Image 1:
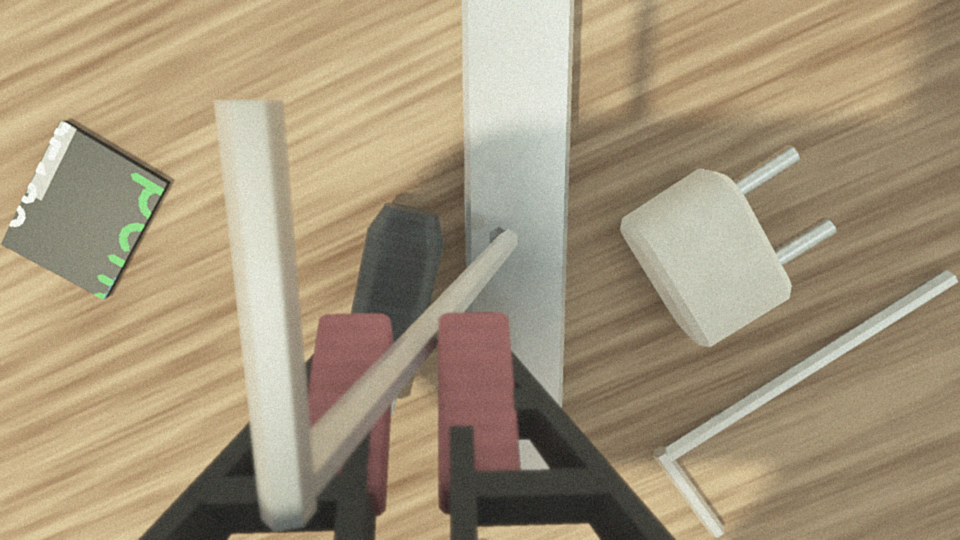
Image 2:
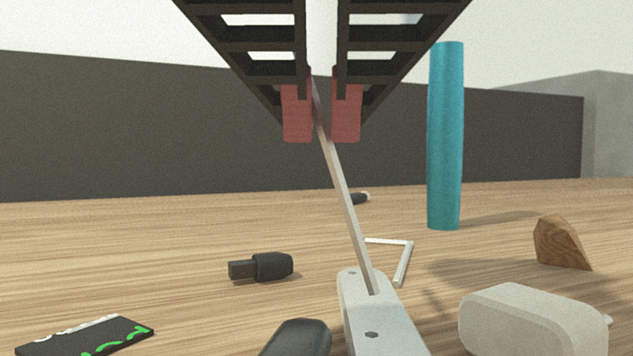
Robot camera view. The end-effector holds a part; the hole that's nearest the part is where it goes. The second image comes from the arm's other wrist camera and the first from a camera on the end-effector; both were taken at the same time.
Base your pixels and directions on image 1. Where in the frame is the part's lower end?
(509, 239)
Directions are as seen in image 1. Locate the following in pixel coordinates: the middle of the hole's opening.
(498, 237)
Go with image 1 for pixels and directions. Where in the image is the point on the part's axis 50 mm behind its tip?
(427, 331)
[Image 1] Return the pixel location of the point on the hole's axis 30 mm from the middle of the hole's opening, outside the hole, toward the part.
(513, 276)
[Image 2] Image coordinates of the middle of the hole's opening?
(371, 334)
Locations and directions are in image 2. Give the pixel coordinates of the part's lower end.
(374, 293)
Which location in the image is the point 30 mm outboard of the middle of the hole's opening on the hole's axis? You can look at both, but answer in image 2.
(372, 238)
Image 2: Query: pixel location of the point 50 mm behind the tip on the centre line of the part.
(326, 139)
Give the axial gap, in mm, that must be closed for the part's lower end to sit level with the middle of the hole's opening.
12.0 mm
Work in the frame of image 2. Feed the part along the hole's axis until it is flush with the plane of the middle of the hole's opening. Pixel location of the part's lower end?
(374, 331)
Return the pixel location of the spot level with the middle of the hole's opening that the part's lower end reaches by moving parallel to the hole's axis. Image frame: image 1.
(503, 226)
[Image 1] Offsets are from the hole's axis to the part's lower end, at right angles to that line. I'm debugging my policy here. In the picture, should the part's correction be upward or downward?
Downward
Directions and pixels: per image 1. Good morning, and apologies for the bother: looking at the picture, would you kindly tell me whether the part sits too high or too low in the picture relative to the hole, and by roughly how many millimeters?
Too high, by 2.4 mm
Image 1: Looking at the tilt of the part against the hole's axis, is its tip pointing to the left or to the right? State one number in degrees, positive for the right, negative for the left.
18
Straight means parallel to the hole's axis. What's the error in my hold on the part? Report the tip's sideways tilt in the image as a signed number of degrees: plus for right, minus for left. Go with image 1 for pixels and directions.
18°
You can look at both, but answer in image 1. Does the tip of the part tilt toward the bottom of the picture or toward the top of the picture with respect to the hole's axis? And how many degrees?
up, 1°
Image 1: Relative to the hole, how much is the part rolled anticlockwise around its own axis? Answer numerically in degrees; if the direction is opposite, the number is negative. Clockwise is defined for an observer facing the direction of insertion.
-1
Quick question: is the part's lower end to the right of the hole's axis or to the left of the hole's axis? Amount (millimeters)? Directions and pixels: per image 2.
right, 0.7 mm
